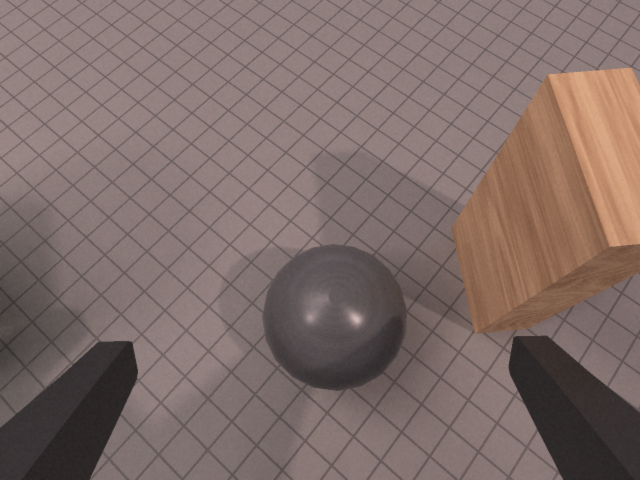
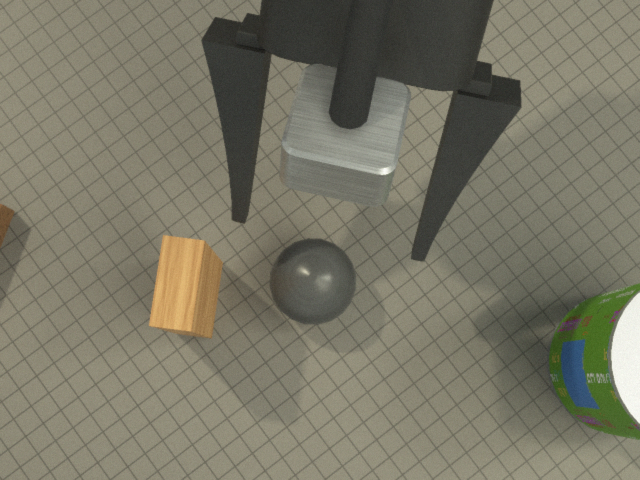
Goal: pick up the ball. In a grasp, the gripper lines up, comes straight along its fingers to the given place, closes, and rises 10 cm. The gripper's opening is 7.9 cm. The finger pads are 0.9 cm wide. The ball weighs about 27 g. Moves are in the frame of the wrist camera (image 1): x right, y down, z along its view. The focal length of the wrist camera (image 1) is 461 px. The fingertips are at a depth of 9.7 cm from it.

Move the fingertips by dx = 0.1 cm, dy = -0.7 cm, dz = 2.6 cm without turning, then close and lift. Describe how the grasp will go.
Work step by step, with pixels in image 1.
Open fingertips: [178, 306] and [473, 302]
Their height above the table: 4.3 cm
Way in: clear.
The fingers overlap it by 0.5 cm from their tips.
They meet a corner or a slope.
That's too steep for friction to hold.
Answer: It slips out of the fingers as they lift.
